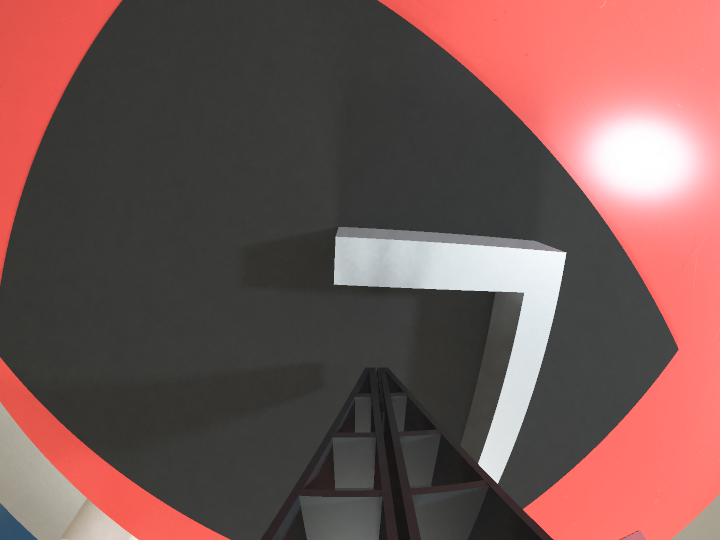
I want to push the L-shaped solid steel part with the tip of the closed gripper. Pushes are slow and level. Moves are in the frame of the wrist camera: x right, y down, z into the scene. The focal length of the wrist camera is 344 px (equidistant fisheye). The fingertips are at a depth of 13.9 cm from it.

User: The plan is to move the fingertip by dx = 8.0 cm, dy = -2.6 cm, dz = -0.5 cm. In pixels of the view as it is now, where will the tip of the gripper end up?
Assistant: (555, 317)

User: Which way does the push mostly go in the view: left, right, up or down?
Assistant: right

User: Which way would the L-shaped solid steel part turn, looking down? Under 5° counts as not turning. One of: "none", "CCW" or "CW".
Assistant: none

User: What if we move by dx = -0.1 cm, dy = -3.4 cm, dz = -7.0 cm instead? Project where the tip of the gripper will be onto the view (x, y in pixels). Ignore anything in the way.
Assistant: (386, 330)

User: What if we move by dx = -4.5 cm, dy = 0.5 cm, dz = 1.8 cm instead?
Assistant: (279, 377)

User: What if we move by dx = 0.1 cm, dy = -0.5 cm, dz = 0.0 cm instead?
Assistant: (377, 369)
